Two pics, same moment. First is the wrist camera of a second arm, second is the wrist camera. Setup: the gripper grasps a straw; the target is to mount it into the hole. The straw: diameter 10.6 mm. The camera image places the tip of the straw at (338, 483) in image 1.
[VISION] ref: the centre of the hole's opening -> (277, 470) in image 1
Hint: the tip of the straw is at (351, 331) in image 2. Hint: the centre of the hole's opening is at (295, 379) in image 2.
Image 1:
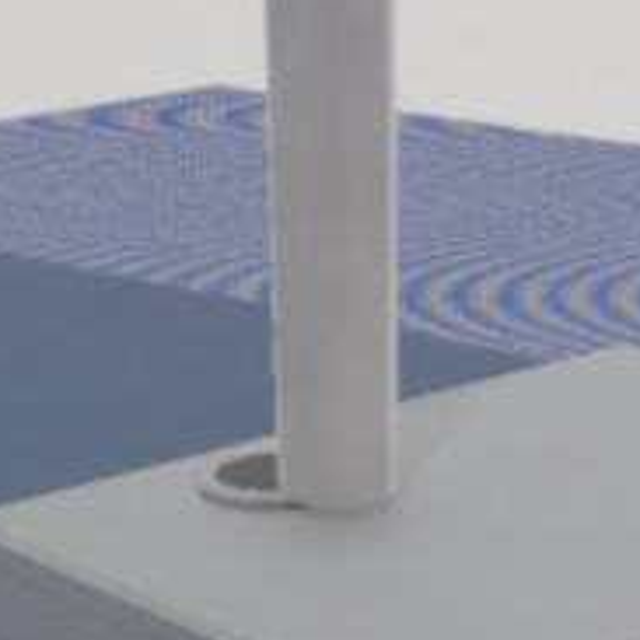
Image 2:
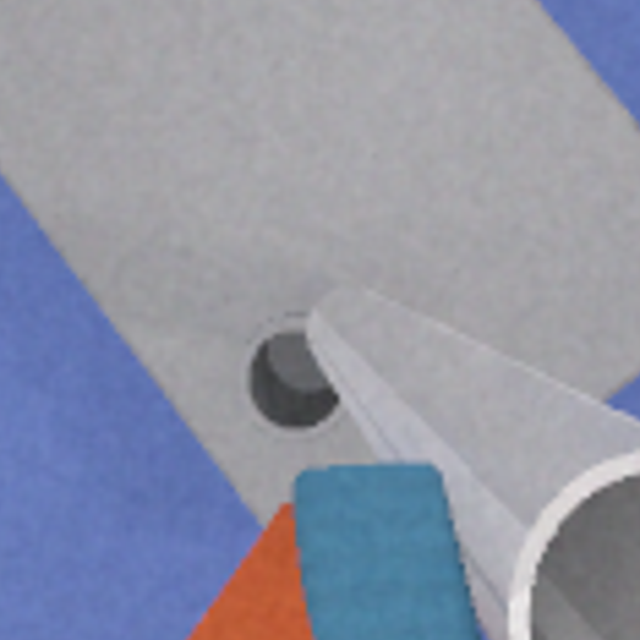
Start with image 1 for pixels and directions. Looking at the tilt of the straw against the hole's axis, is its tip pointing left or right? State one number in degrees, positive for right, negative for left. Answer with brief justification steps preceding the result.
Tip at (338, 483)
30 mm back along its center line: (332, 165)
If it were straight, that would be at (312, 157)
The difference has a component of 19.1 px right
At about 11.89 px/mm, that's 19.1 / 11.89 = 1.6 mm
Its tail end leans asin(1.6 / 30) = 3° that way, so its tip points left
=> -3
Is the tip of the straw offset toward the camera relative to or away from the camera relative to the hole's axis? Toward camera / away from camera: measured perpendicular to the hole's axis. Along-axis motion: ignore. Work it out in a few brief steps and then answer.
Tip at (338, 483), hole at (277, 470)
Gap along the axis ≈ 0.7 mm
Pushed straight in, it lands at (338, 491)
Its miss has a component of 23.7 px toward the camera
Scale that way ≈ 3.41 px/mm
Offset = 23.7 / 3.41 = 7.0 mm
=> toward
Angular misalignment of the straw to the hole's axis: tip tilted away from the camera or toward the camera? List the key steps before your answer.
If it were straight, the straw would be seen about 71° from end-on
It's seen about 66° from end-on
Its tail end leans 71 - 66 = 5° toward the camera, so its tip points away from the camera
=> away
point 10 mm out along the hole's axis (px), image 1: (268, 369)
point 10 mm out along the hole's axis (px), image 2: (290, 392)
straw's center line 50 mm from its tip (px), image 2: (388, 365)
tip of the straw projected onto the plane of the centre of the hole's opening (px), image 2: (351, 331)
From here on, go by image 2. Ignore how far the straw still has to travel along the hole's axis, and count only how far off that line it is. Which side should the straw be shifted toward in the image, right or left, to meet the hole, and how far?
Left, 6.7 mm
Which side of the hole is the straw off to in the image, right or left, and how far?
Right, 6.7 mm
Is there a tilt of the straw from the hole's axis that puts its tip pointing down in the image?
yes
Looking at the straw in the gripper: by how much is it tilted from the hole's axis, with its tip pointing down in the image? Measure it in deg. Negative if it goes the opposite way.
3
